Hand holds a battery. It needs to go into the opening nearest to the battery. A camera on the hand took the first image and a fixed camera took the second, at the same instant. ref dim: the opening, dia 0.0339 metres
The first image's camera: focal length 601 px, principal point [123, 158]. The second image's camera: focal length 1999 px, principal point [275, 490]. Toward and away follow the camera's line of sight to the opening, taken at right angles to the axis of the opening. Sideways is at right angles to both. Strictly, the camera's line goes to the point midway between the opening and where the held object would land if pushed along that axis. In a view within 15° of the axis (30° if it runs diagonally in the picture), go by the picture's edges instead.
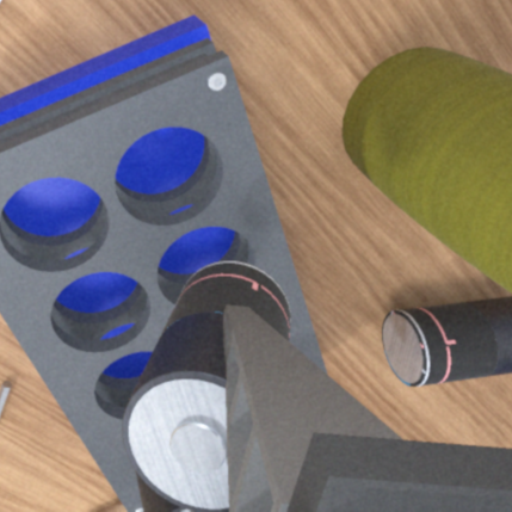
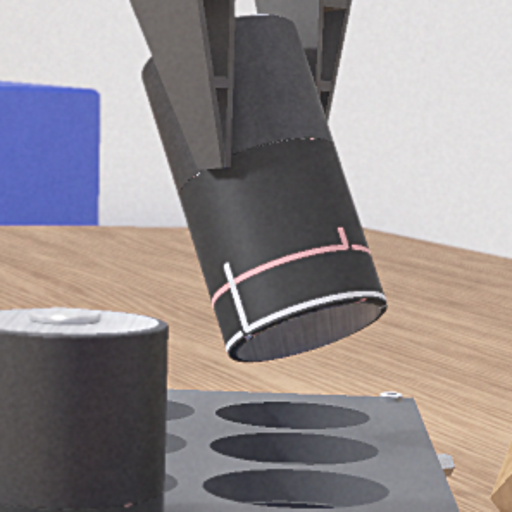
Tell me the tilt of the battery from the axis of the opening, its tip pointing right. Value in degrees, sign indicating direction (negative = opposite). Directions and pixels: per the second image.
+19
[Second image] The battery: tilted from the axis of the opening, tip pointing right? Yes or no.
Yes
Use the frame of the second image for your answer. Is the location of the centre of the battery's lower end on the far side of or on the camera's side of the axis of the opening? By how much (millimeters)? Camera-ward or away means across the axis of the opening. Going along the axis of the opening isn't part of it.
0.3 mm to the far side
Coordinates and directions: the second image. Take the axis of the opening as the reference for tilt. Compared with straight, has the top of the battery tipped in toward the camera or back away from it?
It has tipped 22 degrees back away from the camera.
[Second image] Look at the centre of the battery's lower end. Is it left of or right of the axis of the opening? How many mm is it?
2.0 mm right
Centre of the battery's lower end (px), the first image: [234, 312]
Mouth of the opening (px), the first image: [206, 269]
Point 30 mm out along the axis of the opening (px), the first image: [235, 331]
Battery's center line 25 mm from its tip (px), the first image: [222, 355]
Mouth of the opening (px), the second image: [294, 448]
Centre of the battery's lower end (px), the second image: [308, 332]
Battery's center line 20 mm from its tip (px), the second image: [278, 239]
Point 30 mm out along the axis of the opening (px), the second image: [299, 298]
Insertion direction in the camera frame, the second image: [-0.04, 0.98, 0.21]
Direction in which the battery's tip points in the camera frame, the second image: [0.30, 0.94, -0.16]
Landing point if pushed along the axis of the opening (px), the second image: [304, 448]
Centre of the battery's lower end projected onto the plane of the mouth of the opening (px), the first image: [211, 266]
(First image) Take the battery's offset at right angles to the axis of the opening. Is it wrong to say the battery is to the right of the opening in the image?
No
